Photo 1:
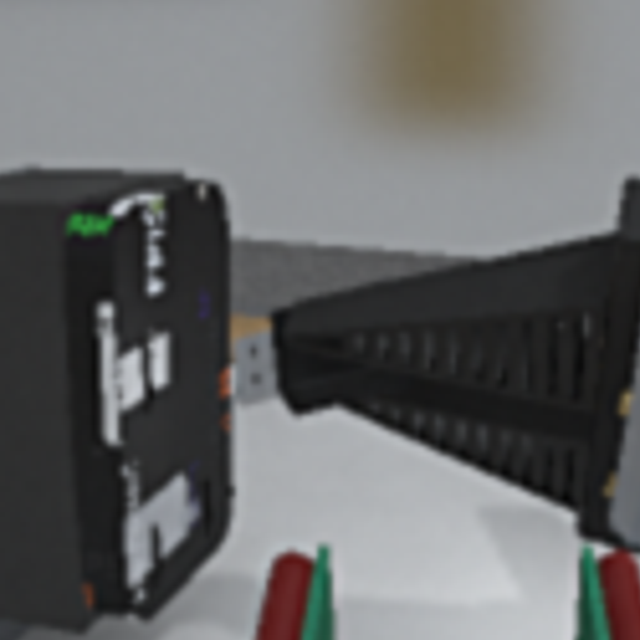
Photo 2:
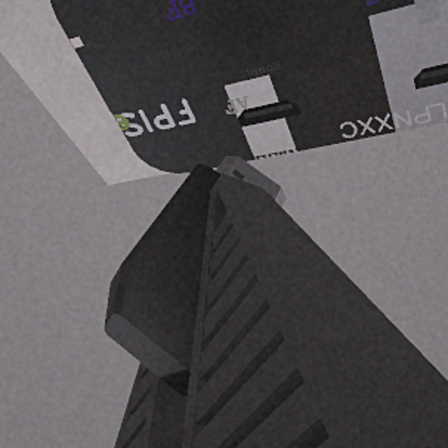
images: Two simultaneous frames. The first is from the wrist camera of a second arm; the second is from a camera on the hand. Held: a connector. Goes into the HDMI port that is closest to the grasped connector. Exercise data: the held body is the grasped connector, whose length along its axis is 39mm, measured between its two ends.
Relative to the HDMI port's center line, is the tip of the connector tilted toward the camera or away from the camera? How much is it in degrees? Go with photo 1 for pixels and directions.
toward, 4 degrees

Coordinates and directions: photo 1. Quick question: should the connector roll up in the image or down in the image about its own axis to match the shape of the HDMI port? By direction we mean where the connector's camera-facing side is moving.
down

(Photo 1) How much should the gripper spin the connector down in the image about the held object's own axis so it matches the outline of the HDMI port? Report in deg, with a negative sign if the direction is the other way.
44

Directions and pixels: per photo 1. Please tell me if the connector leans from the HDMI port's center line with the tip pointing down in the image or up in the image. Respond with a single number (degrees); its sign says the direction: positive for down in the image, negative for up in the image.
19
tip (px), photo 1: [238, 376]
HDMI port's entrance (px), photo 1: [147, 378]
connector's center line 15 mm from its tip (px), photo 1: [310, 356]
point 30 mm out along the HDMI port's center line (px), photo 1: [288, 391]
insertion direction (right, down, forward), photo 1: [-0.98, -0.06, 0.17]
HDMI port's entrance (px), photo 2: [267, 113]
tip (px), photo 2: [255, 177]
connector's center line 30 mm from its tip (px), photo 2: [180, 303]
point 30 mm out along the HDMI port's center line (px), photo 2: [265, 217]
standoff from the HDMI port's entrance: 19.7 mm
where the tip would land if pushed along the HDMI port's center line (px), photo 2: [258, 114]
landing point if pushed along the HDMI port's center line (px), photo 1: [146, 367]

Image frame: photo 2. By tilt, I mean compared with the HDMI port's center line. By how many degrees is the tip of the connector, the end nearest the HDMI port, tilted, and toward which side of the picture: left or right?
19° to the right

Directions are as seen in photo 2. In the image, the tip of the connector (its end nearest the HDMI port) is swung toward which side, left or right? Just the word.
right
